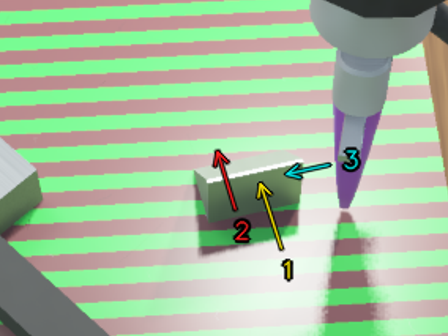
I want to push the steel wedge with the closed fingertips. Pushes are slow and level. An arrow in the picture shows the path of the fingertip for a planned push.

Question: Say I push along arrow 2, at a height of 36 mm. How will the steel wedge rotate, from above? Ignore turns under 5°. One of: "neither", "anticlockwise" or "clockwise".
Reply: clockwise
